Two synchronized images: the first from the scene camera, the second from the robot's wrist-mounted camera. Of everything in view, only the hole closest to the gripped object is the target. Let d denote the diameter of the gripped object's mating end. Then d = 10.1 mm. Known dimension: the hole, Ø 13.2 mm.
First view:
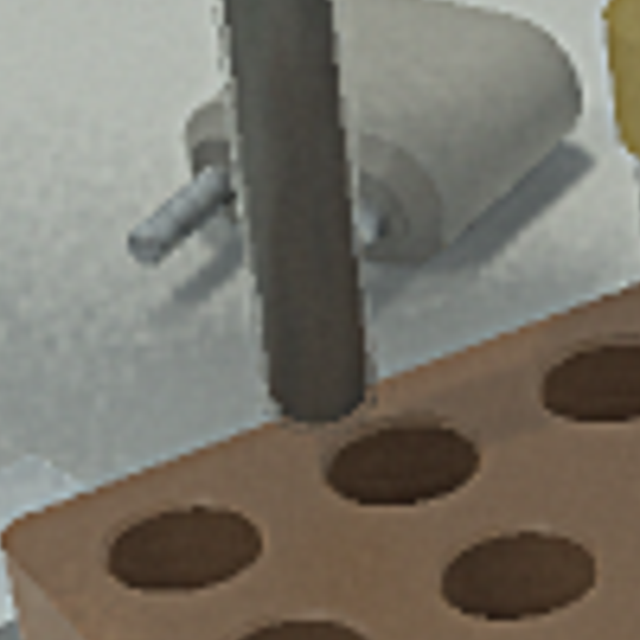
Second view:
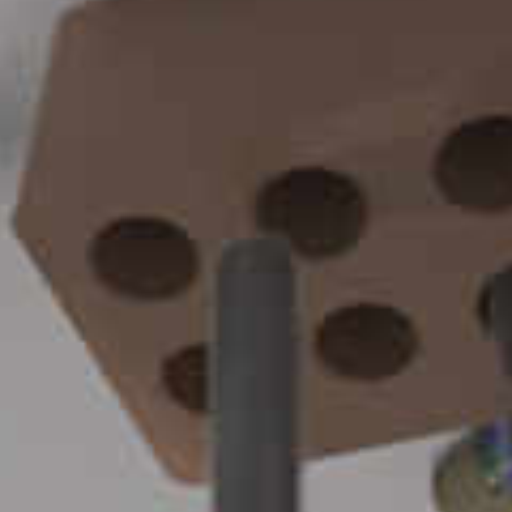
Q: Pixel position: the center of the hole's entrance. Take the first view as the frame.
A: (402, 459)

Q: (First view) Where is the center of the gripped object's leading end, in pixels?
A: (320, 403)

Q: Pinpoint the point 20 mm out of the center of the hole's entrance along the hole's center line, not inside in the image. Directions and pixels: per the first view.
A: (370, 259)

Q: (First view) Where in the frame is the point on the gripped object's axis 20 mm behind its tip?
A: (300, 213)

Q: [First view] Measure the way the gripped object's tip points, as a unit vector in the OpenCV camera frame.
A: [-0.01, 0.68, 0.73]

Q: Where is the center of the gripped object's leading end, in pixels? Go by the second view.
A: (255, 258)

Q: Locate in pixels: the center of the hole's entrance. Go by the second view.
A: (312, 218)

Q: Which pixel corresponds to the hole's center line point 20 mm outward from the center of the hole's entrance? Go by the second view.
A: (307, 339)

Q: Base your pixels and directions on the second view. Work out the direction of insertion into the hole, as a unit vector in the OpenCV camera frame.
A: [0.05, -0.80, 0.60]

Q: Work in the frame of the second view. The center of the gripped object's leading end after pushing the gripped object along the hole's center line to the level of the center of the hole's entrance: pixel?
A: (258, 217)

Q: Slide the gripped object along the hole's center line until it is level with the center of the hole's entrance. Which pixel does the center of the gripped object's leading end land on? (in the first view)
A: (332, 471)

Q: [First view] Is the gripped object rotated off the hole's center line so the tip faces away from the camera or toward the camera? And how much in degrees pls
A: 7° away

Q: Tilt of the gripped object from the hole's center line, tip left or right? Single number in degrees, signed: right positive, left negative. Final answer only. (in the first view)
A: -3

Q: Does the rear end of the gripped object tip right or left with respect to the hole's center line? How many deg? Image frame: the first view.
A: 3° right

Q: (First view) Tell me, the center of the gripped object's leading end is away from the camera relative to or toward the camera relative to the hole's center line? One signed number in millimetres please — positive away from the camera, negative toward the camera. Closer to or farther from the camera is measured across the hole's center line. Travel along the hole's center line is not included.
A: -0.2

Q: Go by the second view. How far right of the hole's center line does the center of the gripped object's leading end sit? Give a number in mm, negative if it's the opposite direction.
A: -6.1

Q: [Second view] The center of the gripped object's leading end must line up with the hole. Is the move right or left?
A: Right

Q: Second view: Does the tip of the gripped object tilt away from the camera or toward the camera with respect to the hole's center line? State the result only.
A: Toward

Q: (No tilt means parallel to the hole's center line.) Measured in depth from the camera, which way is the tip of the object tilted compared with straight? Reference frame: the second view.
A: Toward the camera
